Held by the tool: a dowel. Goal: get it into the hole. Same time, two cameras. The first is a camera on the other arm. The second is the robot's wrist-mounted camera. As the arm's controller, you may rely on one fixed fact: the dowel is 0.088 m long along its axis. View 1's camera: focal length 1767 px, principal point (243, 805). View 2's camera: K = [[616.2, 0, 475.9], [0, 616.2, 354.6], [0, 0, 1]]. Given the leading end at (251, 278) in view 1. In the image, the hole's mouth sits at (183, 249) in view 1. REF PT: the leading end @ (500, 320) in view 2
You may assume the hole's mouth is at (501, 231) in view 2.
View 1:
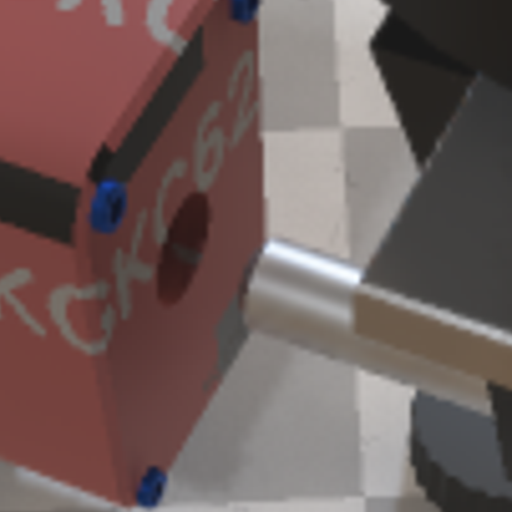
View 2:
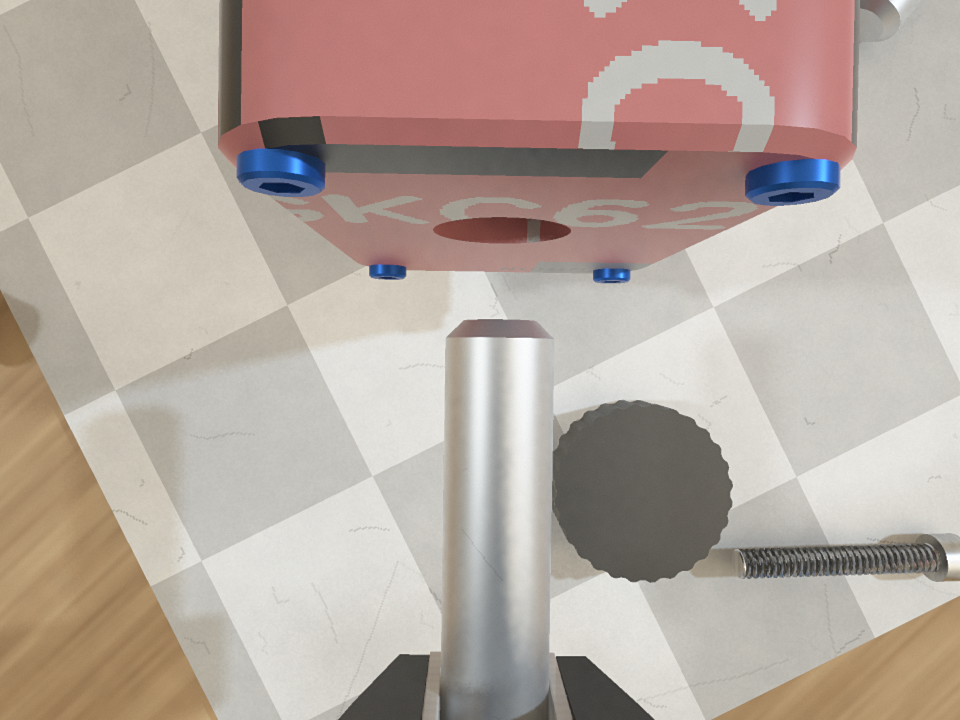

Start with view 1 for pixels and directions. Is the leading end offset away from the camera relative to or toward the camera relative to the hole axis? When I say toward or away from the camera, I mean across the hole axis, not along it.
Away
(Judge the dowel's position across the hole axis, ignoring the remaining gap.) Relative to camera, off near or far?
Far
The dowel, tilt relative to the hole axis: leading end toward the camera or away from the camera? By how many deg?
0 degrees
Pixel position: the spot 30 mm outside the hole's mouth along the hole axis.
(392, 323)
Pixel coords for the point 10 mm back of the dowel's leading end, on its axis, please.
(320, 303)
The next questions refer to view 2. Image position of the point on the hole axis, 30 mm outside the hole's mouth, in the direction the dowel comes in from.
(497, 500)
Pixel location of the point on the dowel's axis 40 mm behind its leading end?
(494, 671)
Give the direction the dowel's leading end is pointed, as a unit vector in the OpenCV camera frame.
[0.01, -1.00, -0.01]
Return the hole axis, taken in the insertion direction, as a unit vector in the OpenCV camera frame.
[0.02, -1.00, -0.01]
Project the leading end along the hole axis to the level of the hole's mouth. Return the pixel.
(501, 233)
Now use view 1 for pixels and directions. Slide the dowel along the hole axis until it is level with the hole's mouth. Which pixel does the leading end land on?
(184, 254)
